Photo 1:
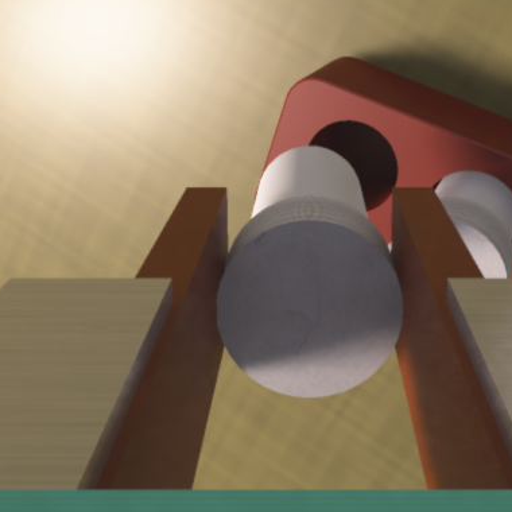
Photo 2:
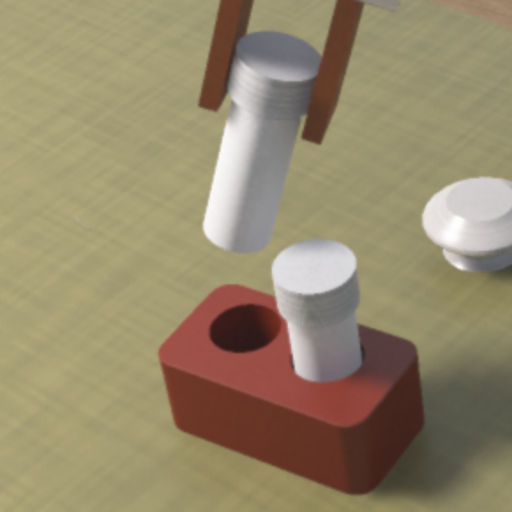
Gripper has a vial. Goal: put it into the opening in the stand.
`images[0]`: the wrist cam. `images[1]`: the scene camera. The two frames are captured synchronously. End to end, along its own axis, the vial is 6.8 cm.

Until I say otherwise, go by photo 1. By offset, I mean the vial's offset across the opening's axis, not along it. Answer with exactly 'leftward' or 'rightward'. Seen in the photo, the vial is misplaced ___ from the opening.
rightward
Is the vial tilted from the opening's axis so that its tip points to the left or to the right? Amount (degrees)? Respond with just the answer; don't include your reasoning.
left, 18 deg
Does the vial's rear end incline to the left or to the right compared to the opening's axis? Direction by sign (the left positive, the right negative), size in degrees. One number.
-18
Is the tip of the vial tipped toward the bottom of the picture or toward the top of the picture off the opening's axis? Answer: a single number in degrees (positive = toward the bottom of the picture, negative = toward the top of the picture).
5
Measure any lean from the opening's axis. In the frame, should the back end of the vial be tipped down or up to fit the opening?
down
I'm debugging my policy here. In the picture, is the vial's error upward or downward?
Upward
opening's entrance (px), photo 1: [350, 167]
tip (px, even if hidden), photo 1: [309, 195]
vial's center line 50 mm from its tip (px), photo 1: [309, 270]
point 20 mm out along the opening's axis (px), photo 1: [326, 191]
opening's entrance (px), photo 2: [245, 328]
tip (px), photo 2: [236, 233]
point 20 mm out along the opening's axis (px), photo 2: [236, 282]
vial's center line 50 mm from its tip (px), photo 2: [267, 105]
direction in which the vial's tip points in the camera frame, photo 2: [-0.21, 0.75, 0.63]
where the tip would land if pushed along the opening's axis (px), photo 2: [252, 319]
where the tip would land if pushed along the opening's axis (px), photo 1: [356, 150]
